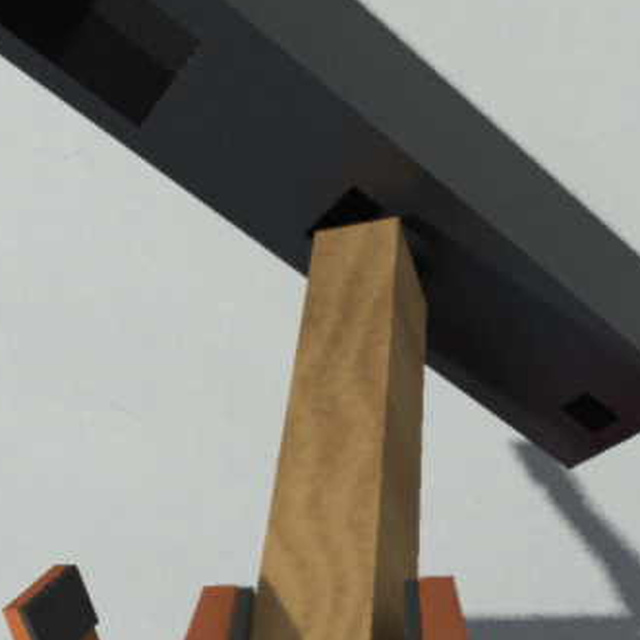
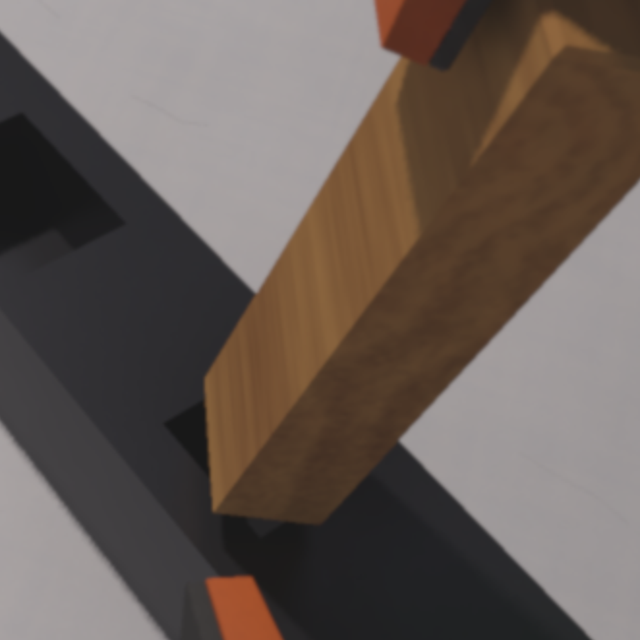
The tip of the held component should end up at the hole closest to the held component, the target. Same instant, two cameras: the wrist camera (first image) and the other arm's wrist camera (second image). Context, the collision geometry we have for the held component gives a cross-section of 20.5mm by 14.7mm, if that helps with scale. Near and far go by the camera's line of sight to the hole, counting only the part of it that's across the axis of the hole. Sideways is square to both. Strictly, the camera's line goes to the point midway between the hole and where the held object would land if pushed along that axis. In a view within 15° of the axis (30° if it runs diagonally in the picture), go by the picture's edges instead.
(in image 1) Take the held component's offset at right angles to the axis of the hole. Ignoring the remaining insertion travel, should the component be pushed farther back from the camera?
No.
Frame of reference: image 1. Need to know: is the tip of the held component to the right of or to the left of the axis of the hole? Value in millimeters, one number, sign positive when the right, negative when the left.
1.0
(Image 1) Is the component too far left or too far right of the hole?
right
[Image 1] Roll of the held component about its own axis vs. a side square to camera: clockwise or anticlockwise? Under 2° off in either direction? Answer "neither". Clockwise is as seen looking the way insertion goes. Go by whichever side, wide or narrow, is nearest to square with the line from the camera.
anticlockwise
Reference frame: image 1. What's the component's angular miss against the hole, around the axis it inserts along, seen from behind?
35.8 degrees clockwise
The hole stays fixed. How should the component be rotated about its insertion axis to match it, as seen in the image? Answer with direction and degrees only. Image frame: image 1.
counterclockwise 35.8 degrees
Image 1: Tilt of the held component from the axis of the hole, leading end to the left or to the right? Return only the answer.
left
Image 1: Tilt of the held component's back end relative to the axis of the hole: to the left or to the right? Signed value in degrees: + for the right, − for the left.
7.8
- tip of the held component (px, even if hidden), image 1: (373, 267)
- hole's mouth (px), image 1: (374, 246)
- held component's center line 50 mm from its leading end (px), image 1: (352, 496)
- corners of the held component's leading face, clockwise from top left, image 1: (321, 232), (395, 218), (421, 299), (353, 311)
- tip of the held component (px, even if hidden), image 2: (258, 452)
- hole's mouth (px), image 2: (252, 453)
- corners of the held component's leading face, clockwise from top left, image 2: (208, 387), (297, 398), (311, 521), (216, 510)
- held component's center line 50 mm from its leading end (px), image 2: (425, 228)
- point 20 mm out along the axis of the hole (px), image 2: (284, 372)
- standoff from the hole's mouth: 3.6 mm
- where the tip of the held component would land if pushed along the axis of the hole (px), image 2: (253, 465)
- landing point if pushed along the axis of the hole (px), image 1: (377, 254)
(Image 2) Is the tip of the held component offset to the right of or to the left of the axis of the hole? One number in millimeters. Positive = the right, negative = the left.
0.8
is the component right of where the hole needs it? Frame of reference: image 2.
yes
